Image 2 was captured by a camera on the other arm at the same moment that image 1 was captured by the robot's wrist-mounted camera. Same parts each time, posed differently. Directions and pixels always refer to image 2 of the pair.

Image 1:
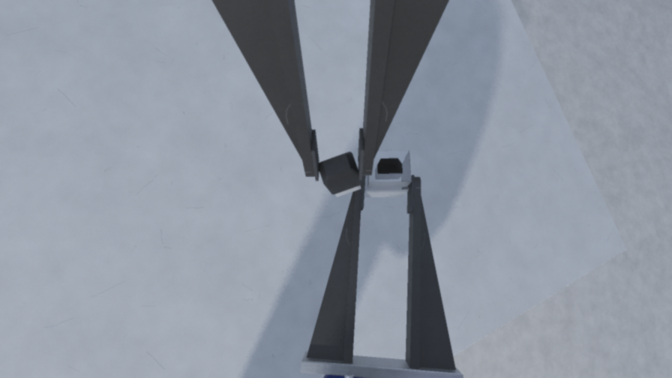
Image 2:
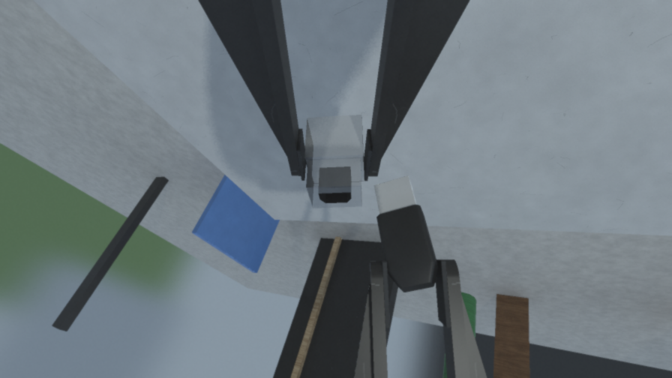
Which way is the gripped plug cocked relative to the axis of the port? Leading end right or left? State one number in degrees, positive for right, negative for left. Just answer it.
-7

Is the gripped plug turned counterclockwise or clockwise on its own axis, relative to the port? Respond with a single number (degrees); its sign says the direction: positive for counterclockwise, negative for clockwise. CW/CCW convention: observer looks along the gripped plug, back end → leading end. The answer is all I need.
17

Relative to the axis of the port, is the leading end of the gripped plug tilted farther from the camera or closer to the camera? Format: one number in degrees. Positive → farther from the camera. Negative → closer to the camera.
0

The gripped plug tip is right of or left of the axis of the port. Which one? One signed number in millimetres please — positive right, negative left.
25

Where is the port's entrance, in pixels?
(335,198)

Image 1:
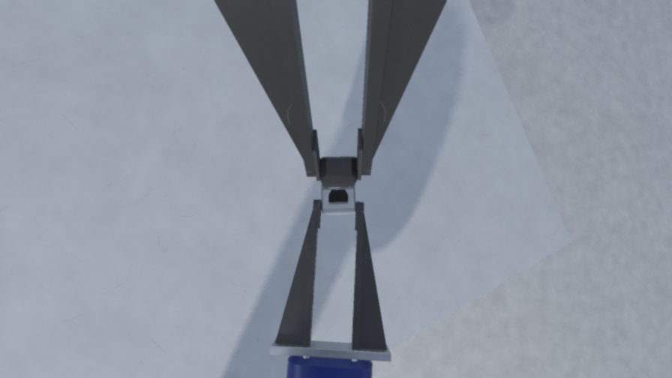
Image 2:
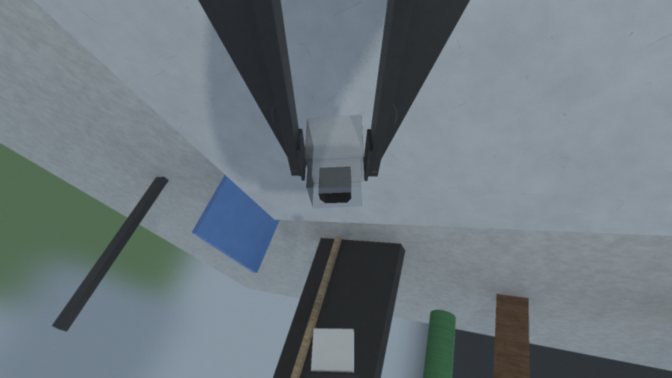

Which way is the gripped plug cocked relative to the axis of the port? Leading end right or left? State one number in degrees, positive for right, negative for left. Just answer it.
1

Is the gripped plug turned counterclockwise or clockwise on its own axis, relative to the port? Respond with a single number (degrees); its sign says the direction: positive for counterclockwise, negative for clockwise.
-1

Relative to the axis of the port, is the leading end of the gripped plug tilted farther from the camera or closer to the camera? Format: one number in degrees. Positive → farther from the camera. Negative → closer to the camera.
3

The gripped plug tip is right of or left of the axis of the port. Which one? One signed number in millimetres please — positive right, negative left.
0

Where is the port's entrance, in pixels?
(335,198)

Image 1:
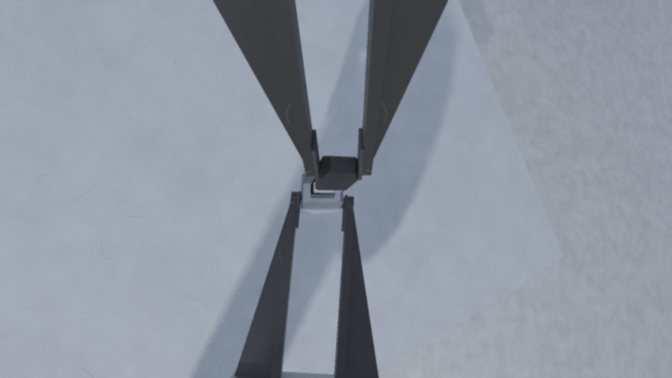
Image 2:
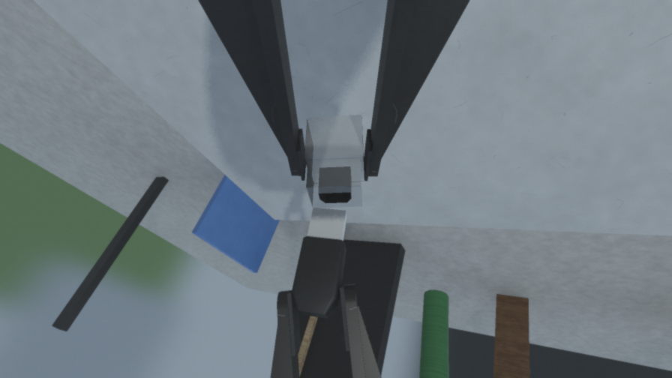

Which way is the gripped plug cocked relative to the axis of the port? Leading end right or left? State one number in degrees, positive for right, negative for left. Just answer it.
8

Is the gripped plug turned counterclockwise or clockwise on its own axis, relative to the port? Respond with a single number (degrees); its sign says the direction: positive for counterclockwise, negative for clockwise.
0

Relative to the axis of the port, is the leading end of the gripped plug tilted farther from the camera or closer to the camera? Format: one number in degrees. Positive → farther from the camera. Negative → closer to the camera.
0

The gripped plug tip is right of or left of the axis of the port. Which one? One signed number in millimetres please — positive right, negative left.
-2

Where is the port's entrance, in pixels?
(335,198)
